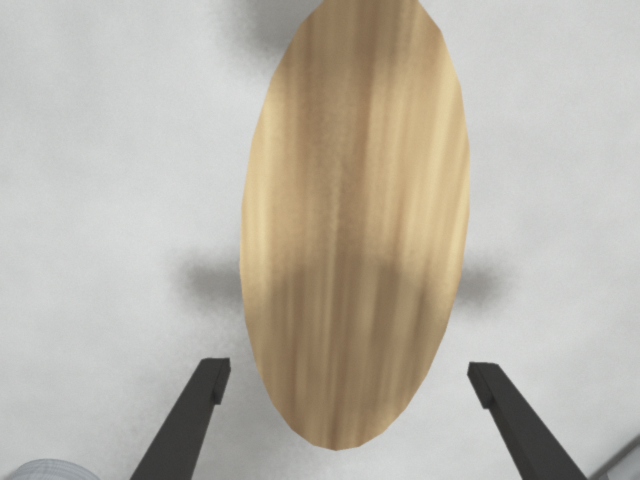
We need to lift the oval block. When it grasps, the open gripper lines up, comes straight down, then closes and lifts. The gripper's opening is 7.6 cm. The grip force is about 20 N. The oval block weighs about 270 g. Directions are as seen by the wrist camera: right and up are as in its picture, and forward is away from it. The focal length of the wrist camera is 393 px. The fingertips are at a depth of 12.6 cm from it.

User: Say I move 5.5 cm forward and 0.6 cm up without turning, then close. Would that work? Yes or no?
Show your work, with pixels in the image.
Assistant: Open fingertips: (257, 313) and (421, 315)
Their height above the table: 1.0 cm
Way in: clear.
The fingers overlap it by 3.4 cm from their tips.
Width at the pads: 6.7 cm
Once gripped, the pads press on it about 10° from head-on.
Weight: about 270 g
Center of mass: (346, 246), 4.0 cm horizontally from the middle of where it's gripped
The pads can hold that.
Answer: Yes
